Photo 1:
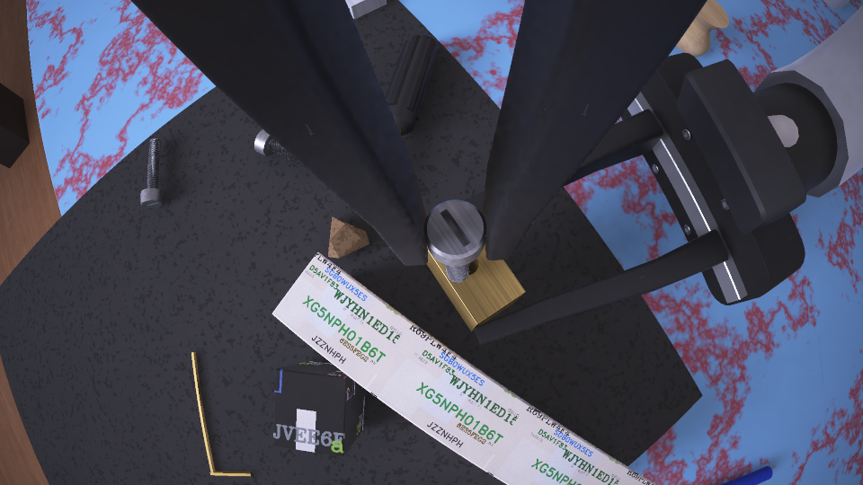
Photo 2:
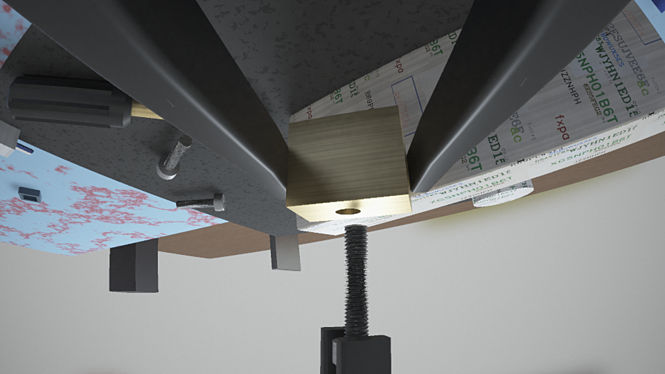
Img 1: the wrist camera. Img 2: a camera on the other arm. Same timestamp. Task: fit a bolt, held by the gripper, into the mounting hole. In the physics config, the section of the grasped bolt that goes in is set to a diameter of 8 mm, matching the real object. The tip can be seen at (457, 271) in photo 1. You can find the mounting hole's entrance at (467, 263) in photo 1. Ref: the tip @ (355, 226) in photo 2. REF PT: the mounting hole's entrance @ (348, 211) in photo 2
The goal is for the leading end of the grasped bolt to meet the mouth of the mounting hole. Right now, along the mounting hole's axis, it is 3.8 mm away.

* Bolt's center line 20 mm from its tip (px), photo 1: (456, 255)
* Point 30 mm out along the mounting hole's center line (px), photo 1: (473, 237)
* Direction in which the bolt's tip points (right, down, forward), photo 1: [0.09, 0.31, 0.95]
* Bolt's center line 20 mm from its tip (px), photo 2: (356, 287)
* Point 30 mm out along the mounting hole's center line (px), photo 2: (350, 308)
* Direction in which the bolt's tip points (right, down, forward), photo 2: [0.00, -0.96, 0.29]
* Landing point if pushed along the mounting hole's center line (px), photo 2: (355, 215)
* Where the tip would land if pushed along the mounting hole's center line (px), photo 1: (457, 274)
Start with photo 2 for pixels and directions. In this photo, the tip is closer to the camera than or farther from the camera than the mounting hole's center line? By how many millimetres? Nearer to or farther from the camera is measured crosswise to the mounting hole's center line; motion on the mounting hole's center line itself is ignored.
4.5 mm farther
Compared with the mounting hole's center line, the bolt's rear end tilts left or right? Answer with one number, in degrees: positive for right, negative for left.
-1.1
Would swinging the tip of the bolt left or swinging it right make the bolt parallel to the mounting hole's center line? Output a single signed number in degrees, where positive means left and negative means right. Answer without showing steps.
1.1
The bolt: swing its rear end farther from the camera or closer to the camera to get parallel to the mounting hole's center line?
Closer
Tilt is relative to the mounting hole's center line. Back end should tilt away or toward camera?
toward
